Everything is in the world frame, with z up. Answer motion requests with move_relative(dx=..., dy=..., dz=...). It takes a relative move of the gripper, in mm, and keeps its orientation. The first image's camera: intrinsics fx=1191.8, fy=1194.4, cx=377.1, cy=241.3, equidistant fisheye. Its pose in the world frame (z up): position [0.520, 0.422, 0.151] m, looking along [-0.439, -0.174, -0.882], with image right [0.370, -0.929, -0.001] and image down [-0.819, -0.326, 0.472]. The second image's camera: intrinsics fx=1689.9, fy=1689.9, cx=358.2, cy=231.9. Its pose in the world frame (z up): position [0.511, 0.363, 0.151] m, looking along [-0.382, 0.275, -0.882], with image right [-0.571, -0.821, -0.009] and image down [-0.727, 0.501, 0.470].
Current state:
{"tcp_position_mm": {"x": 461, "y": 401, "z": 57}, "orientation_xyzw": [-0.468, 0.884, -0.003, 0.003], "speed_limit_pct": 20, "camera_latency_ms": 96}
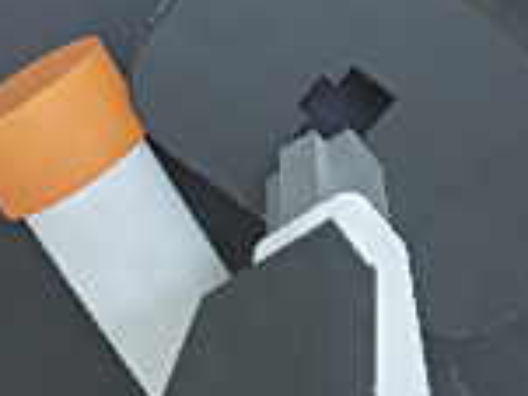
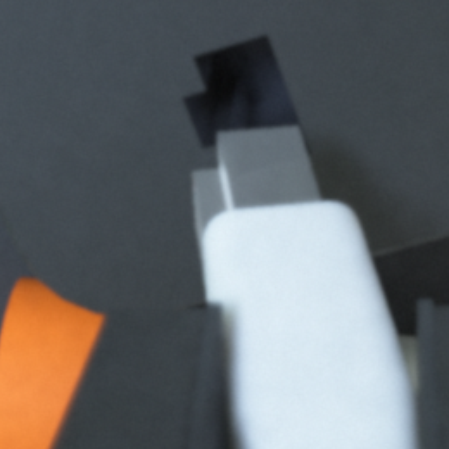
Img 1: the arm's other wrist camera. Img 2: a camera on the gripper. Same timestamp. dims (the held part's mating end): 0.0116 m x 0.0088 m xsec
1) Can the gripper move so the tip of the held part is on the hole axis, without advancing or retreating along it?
move_relative(dx=3, dy=-1, dz=0)
